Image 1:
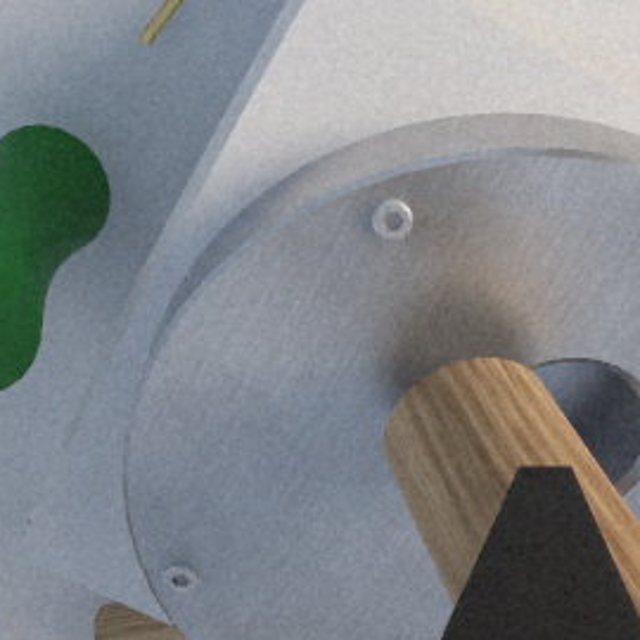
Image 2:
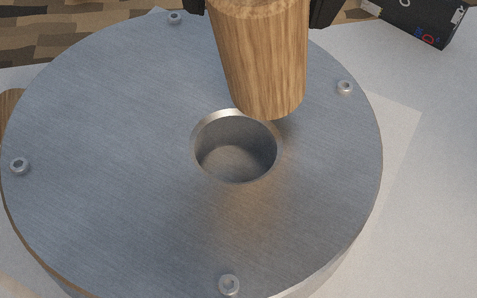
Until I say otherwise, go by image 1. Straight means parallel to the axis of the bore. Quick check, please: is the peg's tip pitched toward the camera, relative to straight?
Yes

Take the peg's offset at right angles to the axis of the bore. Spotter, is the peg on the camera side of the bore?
Yes

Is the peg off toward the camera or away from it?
toward

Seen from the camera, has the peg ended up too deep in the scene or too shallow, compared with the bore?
Too shallow

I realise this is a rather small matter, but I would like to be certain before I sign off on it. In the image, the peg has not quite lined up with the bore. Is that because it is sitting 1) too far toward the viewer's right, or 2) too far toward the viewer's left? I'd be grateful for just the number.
2

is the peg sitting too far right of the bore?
no

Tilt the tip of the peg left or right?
Right
